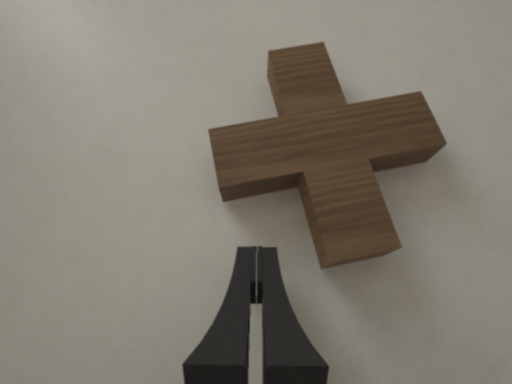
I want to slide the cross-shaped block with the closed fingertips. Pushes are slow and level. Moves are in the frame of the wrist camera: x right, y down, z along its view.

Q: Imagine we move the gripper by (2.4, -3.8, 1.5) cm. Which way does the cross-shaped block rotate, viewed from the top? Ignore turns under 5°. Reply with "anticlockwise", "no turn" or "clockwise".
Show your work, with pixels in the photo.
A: The push goes from (256, 256) to (309, 163).
In the photo, it goes mostly up.
The center of mass is at (322, 146).
The push's line passes through the center of mass.
Pushing up, through the center of mass, slides it with almost no turn.
Answer: no turn

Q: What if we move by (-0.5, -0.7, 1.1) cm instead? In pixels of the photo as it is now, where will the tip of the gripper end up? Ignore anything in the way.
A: (246, 235)

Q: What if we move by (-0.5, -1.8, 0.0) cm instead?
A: (244, 211)
